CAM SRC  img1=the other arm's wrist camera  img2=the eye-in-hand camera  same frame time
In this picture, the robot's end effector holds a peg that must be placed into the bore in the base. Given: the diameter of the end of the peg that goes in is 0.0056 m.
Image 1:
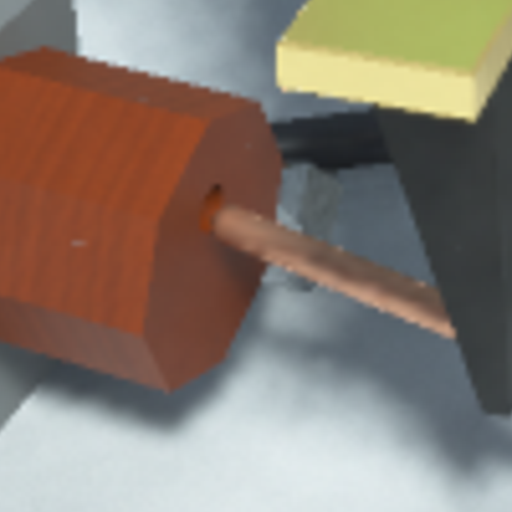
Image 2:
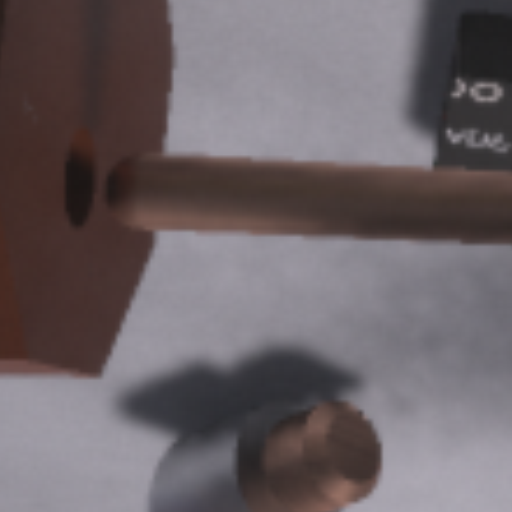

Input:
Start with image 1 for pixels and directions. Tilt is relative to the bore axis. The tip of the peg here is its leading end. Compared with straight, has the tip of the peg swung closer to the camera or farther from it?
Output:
farther
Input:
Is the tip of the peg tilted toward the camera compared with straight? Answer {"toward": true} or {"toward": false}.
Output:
{"toward": false}
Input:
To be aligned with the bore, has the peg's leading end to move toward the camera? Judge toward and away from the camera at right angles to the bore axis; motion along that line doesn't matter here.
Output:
no
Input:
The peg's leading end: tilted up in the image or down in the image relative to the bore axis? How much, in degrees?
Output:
6 degrees up
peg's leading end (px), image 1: [214, 218]
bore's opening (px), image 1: [211, 209]
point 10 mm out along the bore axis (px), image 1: [274, 226]
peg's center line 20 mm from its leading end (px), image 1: [334, 267]
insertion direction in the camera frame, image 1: [-0.92, -0.22, 0.32]
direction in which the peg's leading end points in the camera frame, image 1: [-0.87, -0.32, 0.38]
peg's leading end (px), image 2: [104, 188]
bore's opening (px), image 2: [80, 178]
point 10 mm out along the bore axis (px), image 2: [224, 182]
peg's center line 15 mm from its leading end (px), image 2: [319, 199]
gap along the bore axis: 1.3 mm
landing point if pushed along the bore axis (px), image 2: [85, 188]
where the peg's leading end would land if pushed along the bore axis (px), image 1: [206, 216]
